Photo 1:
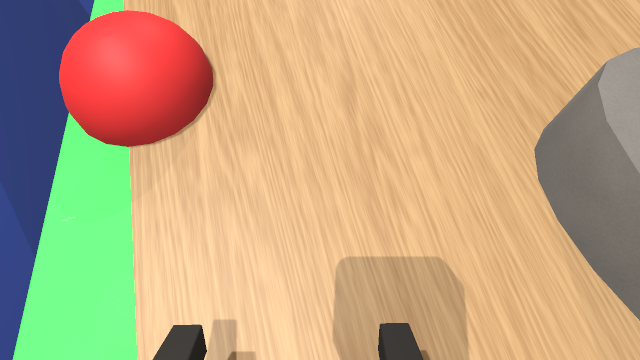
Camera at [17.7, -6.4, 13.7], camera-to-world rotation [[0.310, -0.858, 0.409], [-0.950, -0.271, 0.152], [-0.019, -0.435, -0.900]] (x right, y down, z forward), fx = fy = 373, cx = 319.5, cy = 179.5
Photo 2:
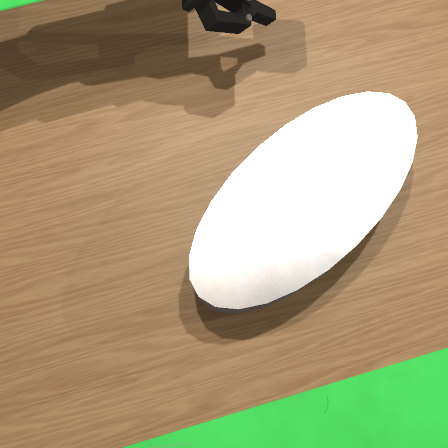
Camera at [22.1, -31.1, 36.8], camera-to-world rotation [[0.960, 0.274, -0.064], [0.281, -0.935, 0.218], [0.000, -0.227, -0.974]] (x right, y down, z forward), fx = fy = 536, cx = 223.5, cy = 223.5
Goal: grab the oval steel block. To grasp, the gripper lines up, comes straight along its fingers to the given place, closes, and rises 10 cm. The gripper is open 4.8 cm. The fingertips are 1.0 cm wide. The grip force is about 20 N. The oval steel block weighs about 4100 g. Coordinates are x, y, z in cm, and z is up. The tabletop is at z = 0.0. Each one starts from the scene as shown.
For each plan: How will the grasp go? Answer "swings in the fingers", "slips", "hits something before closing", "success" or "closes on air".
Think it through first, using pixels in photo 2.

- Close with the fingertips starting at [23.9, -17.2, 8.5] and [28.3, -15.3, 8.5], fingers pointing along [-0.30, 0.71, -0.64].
Open fingertips: [323, 116] and [406, 107]
Their height above the table: 8.5 cm
Way in: clear.
Between the pads: nothing. They close 5.2 cm to the side of it.
Answer: closes on air

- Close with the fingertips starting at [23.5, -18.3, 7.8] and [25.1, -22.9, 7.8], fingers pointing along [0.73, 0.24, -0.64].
Open fingertips: [310, 138] and [317, 219]
Their height above the table: 7.8 cm
Way in: clear.
Between the pads: nothing. They close 4.4 cm to the side of it.
Answer: closes on air
